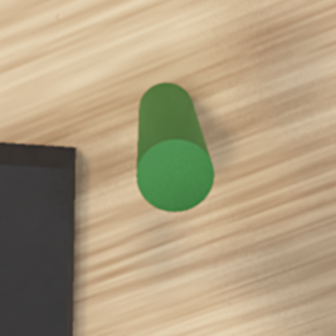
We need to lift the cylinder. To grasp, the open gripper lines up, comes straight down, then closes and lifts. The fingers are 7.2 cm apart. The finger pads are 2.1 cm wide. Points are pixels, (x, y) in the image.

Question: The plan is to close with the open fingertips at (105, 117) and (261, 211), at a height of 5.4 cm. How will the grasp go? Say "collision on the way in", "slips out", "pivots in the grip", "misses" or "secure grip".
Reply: secure grip
